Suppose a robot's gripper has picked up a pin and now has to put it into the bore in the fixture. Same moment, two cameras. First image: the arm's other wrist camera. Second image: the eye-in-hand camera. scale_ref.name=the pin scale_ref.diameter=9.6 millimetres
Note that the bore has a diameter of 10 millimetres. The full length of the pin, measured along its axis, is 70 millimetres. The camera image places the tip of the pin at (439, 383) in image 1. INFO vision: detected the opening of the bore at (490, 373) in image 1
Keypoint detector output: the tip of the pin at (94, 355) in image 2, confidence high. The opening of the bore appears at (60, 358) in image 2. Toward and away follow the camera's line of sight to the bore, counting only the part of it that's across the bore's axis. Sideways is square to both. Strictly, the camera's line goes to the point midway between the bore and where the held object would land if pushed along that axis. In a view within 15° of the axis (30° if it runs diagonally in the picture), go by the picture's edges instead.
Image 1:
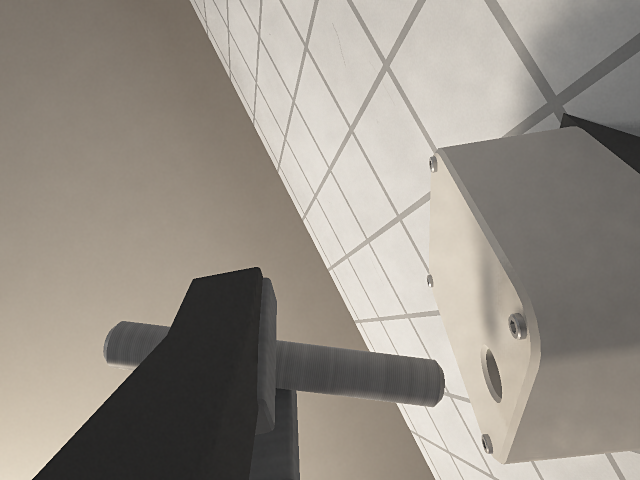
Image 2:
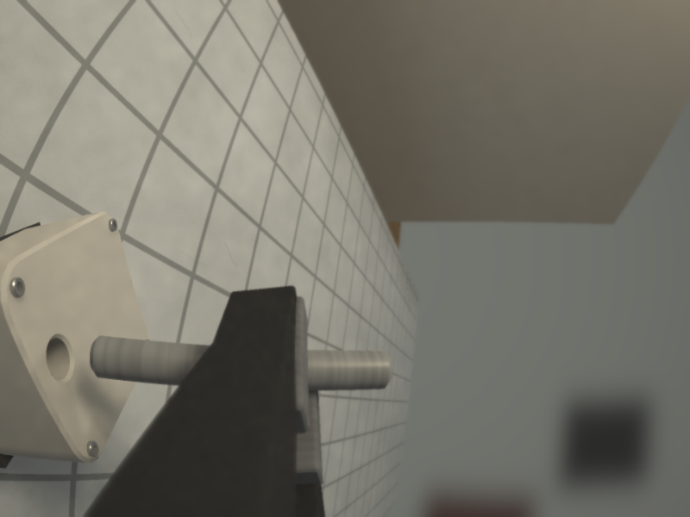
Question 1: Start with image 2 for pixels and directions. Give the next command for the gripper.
Swing the pin's back end 10° up in the image and 13° closer to the camera, pivoting on its tip. Move the pin 0.8 mm farther from the camera. Then slide it straight in.
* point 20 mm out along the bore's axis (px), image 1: (396, 384)
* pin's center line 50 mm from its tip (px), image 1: (205, 354)
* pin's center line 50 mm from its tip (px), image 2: (308, 370)
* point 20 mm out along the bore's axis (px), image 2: (129, 353)
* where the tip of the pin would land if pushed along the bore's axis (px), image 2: (58, 358)
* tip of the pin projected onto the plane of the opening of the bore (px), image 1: (491, 377)
